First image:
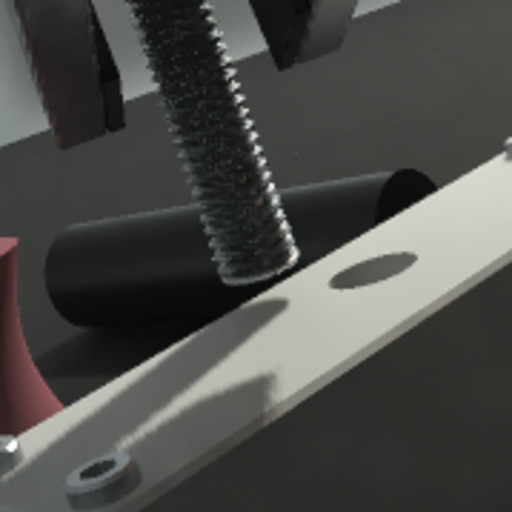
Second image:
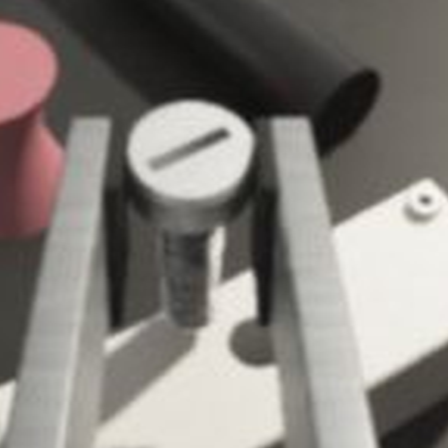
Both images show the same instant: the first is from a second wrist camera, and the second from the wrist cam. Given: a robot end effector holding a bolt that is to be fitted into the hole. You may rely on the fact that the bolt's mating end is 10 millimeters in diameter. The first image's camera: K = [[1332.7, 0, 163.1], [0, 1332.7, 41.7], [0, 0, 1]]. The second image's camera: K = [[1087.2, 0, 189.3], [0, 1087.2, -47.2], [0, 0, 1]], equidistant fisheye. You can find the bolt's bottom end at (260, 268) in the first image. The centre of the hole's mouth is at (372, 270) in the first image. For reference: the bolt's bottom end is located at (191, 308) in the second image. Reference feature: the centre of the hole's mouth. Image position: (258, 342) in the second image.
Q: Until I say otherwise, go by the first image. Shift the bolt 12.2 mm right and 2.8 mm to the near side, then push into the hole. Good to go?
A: Not yet. Swing the bolt's rear end 2.7 degrees to the far side, pivoting on its bottom. Then make that move, and guide it straight in.
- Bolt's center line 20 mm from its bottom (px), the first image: (205, 110)
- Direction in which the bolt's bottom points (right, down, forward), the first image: [0.33, 0.94, 0.10]
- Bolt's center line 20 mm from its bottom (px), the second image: (190, 245)
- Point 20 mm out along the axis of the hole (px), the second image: (264, 277)
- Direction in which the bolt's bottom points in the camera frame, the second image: [0.01, 0.75, 0.66]
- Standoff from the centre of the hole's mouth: 3.7 mm
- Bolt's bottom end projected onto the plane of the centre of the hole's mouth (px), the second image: (191, 319)
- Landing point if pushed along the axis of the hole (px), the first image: (271, 298)
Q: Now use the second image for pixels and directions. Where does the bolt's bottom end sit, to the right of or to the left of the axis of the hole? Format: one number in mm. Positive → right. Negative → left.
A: -11.8
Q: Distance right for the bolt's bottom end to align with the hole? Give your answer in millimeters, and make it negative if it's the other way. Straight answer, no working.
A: 11.8
